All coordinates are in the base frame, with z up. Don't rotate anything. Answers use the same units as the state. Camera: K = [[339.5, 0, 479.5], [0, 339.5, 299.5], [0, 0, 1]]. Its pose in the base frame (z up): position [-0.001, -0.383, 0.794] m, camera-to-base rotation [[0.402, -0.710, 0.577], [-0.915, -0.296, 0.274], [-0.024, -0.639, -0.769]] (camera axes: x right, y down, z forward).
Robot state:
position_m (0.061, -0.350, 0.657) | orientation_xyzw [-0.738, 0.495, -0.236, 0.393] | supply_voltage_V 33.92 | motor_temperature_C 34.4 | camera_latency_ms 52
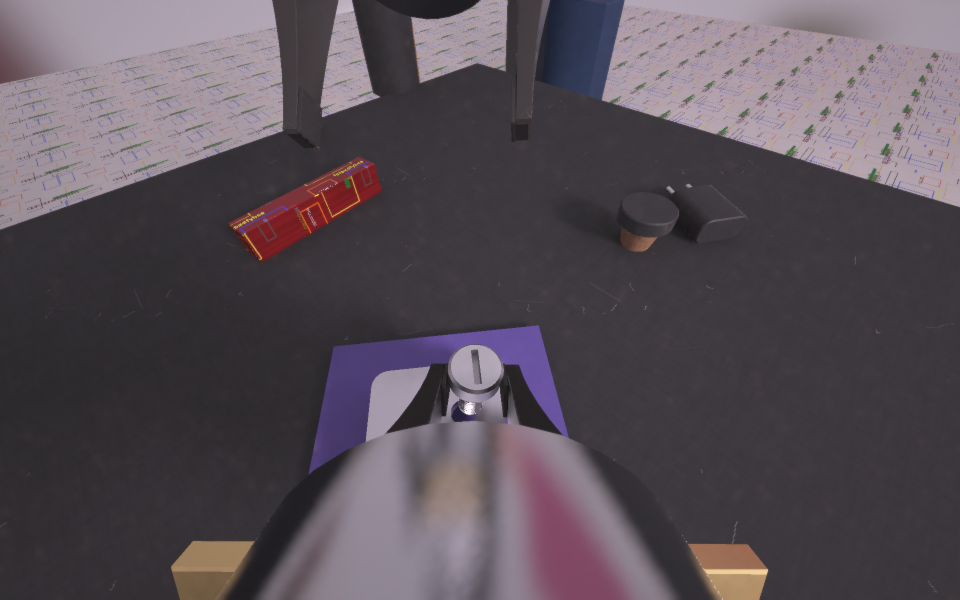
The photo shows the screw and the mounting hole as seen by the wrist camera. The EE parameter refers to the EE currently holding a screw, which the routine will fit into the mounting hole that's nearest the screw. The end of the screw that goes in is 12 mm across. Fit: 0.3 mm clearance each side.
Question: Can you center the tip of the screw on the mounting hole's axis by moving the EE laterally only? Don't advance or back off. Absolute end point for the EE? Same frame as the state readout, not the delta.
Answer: (0.056, -0.349, 0.657)
